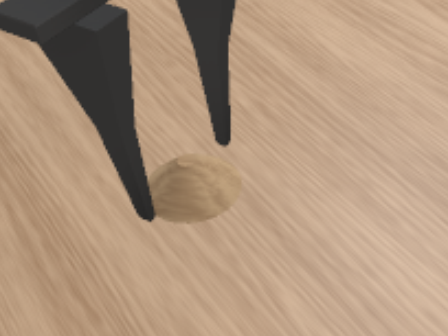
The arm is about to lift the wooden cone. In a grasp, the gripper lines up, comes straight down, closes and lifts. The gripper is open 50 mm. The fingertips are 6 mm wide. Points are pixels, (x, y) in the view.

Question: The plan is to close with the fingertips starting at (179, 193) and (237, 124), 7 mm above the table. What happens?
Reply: A finger hits the wooden cone on the way in.
